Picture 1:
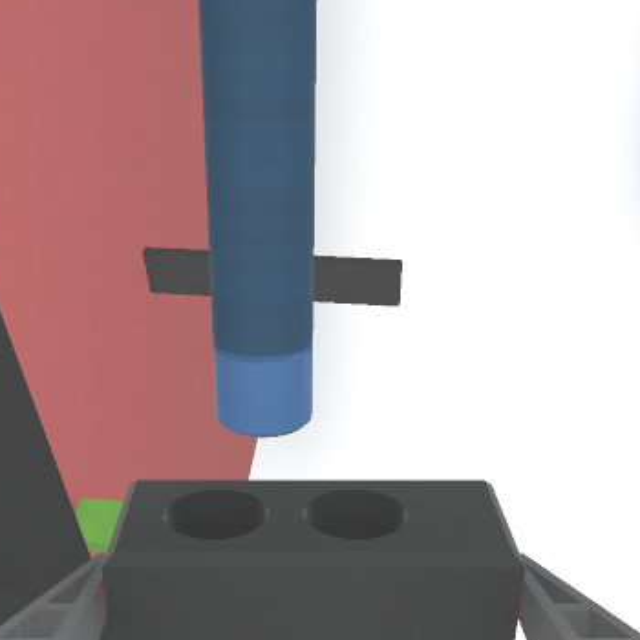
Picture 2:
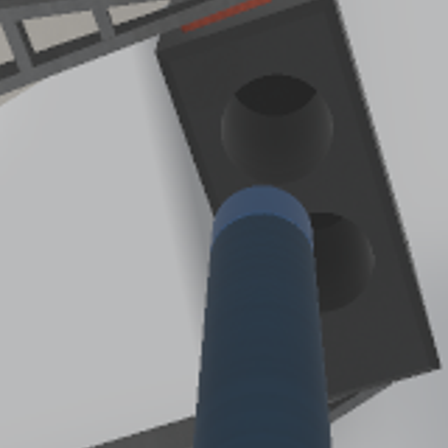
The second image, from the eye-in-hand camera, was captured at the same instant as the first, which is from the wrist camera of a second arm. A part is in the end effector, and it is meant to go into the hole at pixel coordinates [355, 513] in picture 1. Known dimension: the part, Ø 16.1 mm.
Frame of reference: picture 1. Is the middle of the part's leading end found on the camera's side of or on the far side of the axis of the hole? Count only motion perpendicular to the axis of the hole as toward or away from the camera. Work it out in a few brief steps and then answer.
Picture 1: leading end at (264, 420), hole at (355, 513)
Picture 2: leading end at (261, 231), hole at (320, 263)
Let g be the gap along the axis, d the offset away from picture 1's camera, and s the offset to the right in picture 1
s ≈ -16.2 mm
In picture 1 it looks 15.0 mm out along the axis: 0.88 g + 0.48 d + 0.03 s = 15.0
In picture 2 it looks -8.8 mm across the axis (right is positive): 0.98 d + 0.17 s = -8.8
Solving: g = 21.0 mm, d = -6.2 mm
So: camera's side
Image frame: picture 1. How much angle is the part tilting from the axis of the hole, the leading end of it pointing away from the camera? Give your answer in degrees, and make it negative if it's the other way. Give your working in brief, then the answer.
If it were straight, the part would be seen about 67° from end-on
It's seen about 67° from end-on
Its rear end leans 67 - 67 = 0°
So: 0
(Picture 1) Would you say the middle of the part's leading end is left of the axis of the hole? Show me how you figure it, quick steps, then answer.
Leading end at (264, 420), hole at (355, 513)
Gap along the axis ≈ 20.9 mm
Pushed straight in, it lands at (265, 528)
Its miss has a component of 89.1 px left
Scale that way ≈ 5.51 px/mm
Offset = 89.1 / 5.51 = 16.2 mm
So: yes
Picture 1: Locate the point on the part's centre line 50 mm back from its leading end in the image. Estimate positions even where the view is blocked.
(258, 93)
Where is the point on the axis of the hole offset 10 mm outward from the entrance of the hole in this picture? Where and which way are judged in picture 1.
(357, 464)
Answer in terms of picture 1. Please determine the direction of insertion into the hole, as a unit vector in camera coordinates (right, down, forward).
[0.00, 0.87, 0.49]
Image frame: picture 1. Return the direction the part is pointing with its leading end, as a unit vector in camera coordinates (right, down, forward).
[0.00, 0.87, 0.49]
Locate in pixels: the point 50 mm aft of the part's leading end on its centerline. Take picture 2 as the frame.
(262, 366)
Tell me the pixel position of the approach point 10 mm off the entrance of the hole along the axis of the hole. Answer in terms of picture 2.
(322, 284)
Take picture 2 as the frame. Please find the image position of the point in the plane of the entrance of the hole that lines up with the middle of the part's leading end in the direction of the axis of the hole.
(261, 189)
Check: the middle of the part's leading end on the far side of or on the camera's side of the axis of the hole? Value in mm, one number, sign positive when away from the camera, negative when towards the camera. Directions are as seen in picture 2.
-14.4
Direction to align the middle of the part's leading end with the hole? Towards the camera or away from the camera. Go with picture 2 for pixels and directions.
away
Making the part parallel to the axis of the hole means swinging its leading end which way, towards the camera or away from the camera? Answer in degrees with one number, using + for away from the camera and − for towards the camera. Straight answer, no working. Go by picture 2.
0
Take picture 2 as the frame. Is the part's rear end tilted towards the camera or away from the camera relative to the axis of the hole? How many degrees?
0°
